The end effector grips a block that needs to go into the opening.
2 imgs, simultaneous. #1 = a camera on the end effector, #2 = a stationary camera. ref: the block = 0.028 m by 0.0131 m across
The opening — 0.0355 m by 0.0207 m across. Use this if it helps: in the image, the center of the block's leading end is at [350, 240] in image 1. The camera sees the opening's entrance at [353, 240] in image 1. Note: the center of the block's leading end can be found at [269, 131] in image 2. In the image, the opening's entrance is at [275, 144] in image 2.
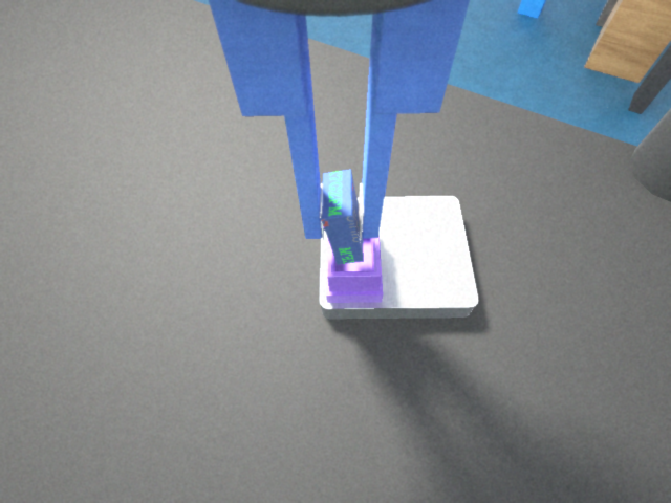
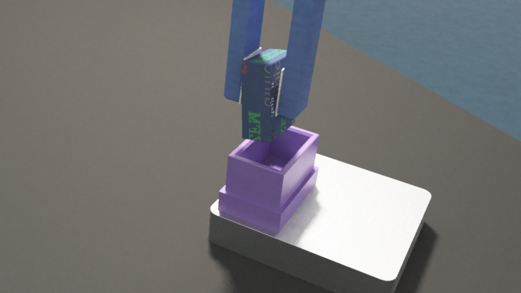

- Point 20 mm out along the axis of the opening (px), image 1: [353, 218]
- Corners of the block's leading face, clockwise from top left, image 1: [337, 221], [362, 217], [364, 262], [337, 265]
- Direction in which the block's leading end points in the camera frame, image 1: [0.20, 0.58, 0.79]
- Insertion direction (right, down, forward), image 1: [0.04, 0.50, 0.87]
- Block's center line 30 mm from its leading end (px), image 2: [269, 65]
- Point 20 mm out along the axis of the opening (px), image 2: [280, 105]
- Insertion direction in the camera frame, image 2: [-0.10, 0.85, 0.51]
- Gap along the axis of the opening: 9.0 mm
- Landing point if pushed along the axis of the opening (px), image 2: [267, 148]
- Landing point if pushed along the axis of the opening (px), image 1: [350, 249]
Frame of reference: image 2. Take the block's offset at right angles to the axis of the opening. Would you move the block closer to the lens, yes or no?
No
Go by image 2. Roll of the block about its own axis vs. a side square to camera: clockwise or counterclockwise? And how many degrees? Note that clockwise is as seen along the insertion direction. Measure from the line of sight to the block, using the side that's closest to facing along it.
Clockwise, 24 deg
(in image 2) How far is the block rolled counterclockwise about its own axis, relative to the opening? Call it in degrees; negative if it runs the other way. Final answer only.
0
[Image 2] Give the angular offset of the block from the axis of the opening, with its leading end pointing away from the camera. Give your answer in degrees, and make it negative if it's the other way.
-9
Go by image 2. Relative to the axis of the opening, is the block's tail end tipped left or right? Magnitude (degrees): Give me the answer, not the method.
Left, 6 deg
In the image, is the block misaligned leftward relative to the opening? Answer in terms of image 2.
Yes
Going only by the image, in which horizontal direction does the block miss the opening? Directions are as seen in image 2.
Leftward
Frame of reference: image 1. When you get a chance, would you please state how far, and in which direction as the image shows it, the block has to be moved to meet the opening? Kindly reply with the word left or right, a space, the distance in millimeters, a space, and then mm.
right 1.7 mm
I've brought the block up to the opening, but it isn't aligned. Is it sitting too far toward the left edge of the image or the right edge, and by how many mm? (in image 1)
The left edge, 1.7 mm
